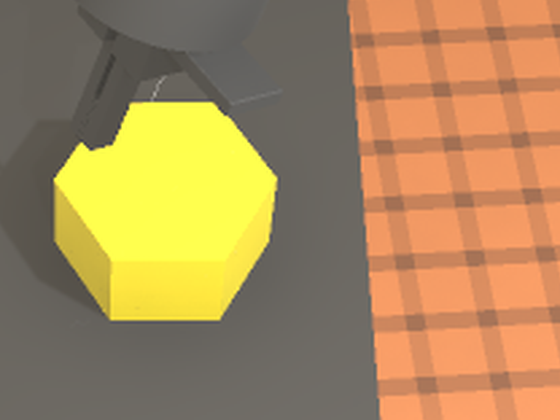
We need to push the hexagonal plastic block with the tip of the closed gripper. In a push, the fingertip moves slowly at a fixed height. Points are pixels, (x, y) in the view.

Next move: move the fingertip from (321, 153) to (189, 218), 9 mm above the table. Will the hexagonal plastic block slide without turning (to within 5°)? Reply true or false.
true
